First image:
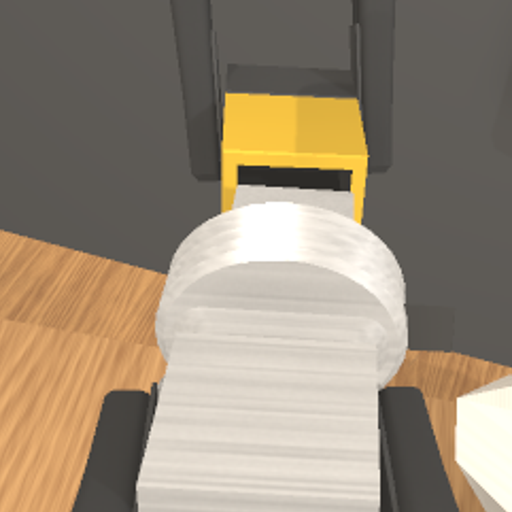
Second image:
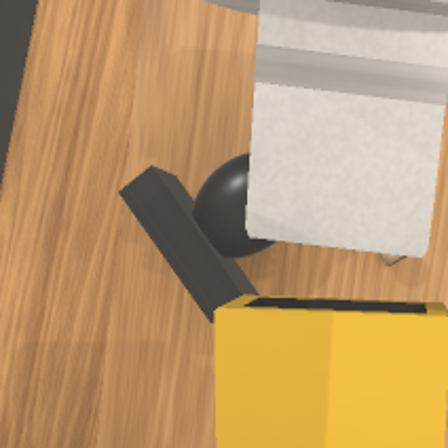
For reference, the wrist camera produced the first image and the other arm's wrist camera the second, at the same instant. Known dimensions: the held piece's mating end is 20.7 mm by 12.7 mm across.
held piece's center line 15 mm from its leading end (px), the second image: (352, 109)
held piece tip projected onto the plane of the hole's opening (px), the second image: (338, 304)
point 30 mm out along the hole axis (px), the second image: (343, 33)
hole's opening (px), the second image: (338, 304)
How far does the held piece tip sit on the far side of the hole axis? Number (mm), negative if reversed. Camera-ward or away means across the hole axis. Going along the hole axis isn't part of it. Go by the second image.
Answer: 0.0
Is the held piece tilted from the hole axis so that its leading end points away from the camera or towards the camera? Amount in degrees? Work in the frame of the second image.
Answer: 2 degrees away
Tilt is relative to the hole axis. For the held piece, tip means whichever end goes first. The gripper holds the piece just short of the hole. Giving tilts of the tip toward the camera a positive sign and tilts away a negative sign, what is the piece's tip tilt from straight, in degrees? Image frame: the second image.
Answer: -2°
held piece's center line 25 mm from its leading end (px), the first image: (286, 290)
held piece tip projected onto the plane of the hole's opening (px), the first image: (293, 199)
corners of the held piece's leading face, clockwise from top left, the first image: (240, 184), (350, 191), (345, 251), (240, 244)
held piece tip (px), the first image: (294, 218)
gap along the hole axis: 7.1 mm
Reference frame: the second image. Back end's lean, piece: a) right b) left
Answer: a
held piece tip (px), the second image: (339, 244)
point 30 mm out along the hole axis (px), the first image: (298, 287)
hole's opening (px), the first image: (293, 199)
